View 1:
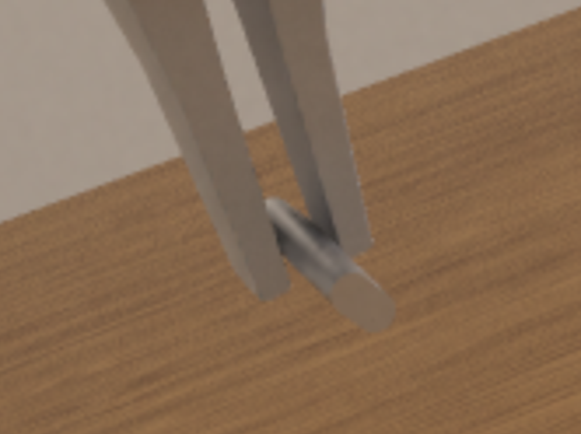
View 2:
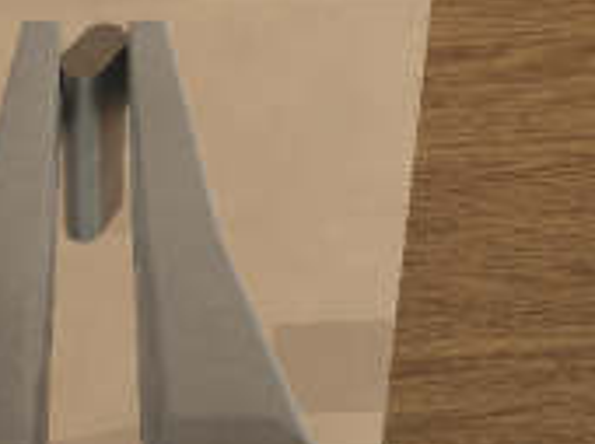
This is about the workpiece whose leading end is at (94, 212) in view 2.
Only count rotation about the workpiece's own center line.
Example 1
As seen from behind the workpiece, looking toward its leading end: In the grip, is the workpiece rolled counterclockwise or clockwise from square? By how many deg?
clockwise, 31°
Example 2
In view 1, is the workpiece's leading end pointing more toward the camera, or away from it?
toward
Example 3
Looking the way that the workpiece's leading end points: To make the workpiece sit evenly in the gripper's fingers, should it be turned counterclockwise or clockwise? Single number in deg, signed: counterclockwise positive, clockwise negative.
+31
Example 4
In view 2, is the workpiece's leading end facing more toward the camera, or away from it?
away
